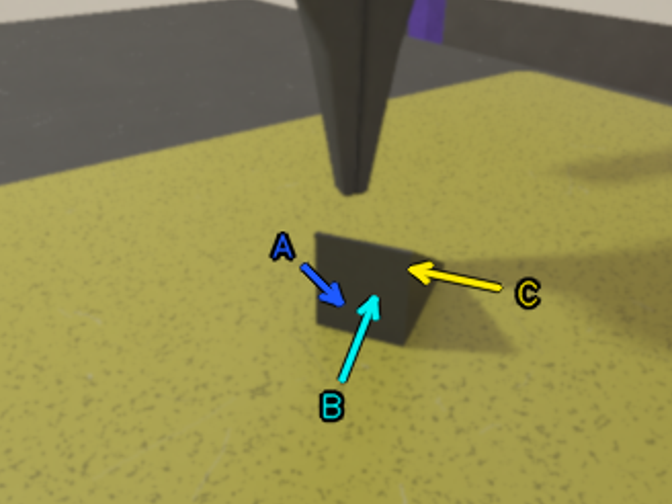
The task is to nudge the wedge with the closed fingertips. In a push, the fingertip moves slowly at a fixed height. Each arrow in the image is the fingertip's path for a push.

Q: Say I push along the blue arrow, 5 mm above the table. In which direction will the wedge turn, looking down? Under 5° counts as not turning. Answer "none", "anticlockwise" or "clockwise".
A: anticlockwise
